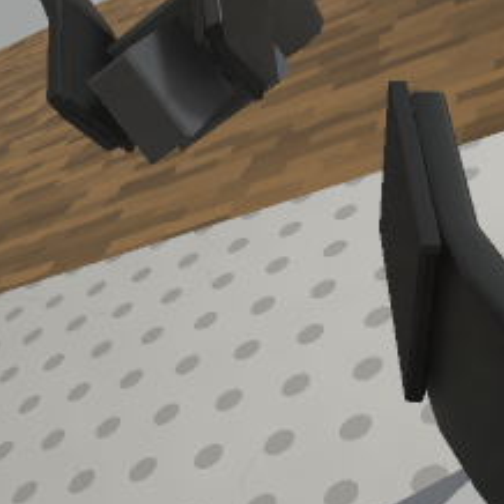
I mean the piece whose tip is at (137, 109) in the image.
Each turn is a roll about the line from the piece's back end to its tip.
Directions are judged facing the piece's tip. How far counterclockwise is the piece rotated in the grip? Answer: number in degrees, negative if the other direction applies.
12.6
